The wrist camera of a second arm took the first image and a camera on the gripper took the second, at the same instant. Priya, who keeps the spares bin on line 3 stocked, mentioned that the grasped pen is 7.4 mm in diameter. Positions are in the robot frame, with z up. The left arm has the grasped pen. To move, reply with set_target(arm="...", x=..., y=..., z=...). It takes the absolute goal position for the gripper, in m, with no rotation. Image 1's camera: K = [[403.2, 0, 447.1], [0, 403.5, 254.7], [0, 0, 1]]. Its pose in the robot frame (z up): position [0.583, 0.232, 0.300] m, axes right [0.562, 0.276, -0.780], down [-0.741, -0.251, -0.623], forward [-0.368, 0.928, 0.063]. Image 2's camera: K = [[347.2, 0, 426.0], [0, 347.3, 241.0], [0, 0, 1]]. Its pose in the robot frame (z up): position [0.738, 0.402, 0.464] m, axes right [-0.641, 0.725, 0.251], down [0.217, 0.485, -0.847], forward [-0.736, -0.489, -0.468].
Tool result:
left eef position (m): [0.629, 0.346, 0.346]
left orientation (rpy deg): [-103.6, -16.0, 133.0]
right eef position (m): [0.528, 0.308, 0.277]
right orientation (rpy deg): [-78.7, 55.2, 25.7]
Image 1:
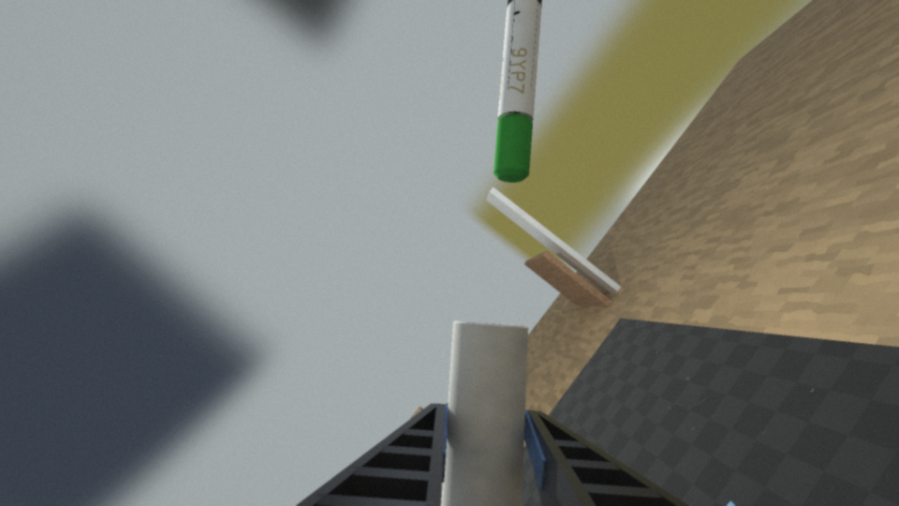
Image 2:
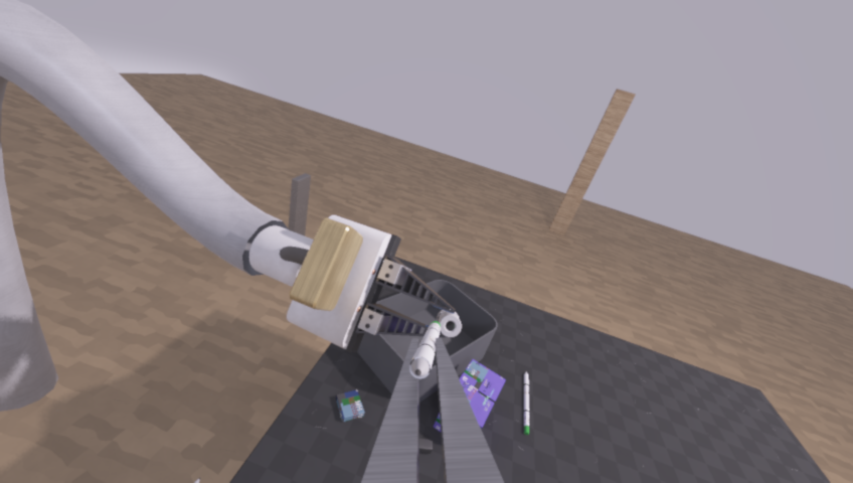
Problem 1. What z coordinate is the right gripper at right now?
0.277 m
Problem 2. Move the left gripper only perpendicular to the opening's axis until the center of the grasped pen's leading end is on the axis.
set_target(arm="left", x=0.623, y=0.356, z=0.347)
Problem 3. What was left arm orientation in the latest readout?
[-103.6, -16.0, 133.0]
